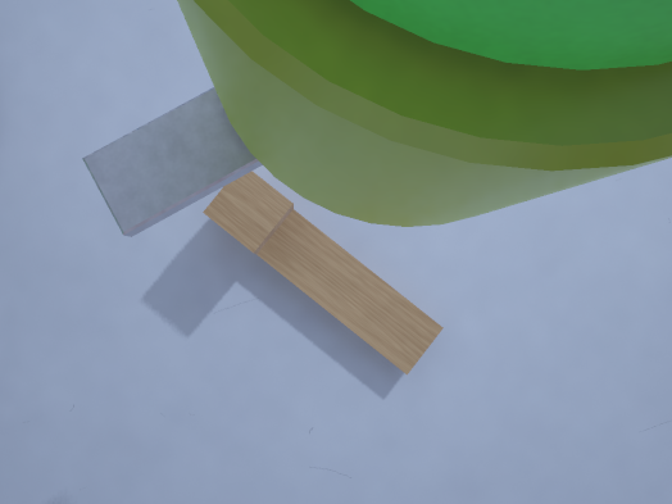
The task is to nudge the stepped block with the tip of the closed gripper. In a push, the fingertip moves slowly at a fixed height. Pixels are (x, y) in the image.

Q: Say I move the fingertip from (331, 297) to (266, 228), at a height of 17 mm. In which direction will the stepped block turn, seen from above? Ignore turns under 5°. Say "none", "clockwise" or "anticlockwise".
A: none
